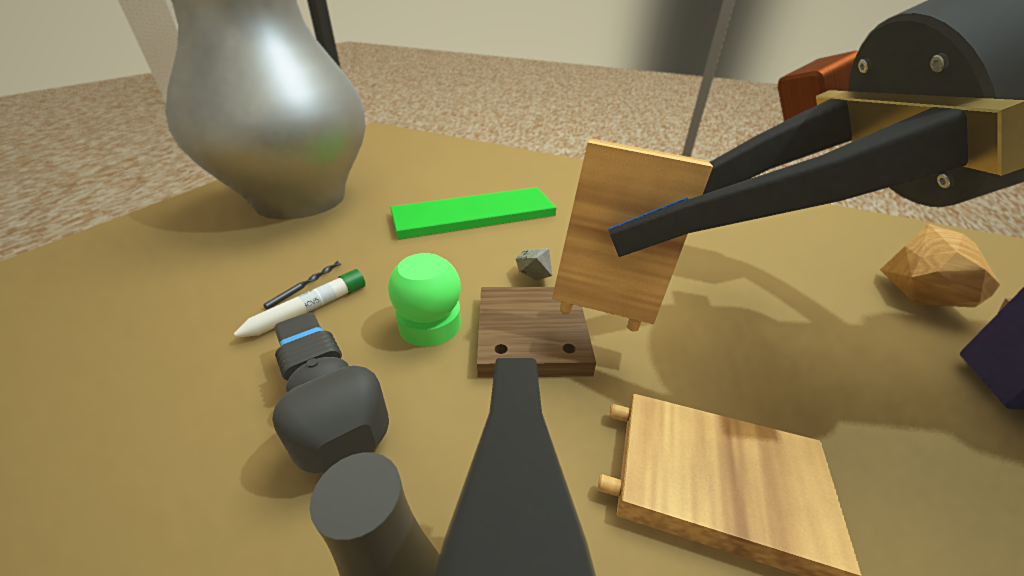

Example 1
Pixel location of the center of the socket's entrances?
(535, 348)
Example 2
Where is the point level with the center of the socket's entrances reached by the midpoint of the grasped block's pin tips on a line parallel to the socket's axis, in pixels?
(594, 337)
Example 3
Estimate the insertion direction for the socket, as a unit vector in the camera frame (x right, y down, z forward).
[-0.02, 0.79, 0.61]
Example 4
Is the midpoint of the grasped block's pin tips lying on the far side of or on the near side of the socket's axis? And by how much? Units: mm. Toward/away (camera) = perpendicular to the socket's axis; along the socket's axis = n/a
Far side, 13 mm
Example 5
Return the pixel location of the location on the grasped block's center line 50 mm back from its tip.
(628, 219)
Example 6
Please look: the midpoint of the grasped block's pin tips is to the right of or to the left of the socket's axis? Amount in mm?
Right, 27 mm
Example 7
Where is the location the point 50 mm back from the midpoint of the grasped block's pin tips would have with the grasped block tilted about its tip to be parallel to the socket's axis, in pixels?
(616, 226)
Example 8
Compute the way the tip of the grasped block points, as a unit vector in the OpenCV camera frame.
[-0.15, 0.87, 0.47]
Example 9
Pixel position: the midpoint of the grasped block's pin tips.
(598, 320)
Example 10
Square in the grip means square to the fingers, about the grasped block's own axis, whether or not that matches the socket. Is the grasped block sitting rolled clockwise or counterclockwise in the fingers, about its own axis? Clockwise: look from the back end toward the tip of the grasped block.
Clockwise
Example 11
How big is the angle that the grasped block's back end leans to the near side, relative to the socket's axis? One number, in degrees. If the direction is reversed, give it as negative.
-11
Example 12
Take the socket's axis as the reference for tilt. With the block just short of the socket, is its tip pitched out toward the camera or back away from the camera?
Out toward the camera
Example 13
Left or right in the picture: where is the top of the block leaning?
Right
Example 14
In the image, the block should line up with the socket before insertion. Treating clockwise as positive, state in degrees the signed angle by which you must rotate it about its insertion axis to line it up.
-16°
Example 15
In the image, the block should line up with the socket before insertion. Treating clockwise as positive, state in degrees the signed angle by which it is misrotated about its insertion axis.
+16°
